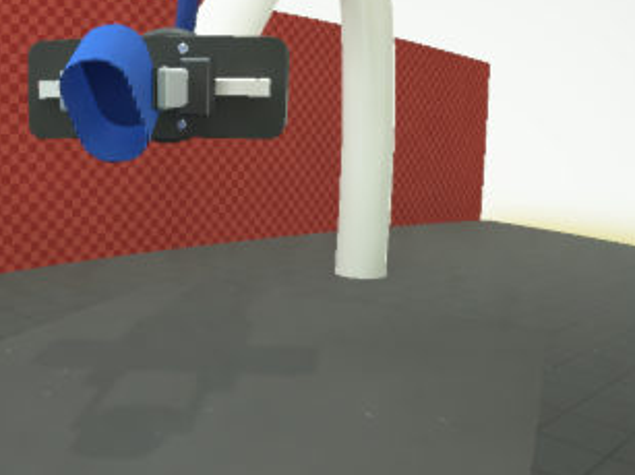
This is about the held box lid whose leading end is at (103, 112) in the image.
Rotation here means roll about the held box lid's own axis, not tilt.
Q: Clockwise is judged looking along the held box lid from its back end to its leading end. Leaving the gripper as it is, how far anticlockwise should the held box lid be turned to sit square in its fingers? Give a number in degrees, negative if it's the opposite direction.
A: 11.7
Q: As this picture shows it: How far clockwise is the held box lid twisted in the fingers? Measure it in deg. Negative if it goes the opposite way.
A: -11.7
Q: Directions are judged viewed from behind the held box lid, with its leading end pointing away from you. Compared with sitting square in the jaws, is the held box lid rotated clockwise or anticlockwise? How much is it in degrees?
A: Clockwise, 11.7 deg
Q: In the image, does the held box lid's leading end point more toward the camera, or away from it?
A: Toward
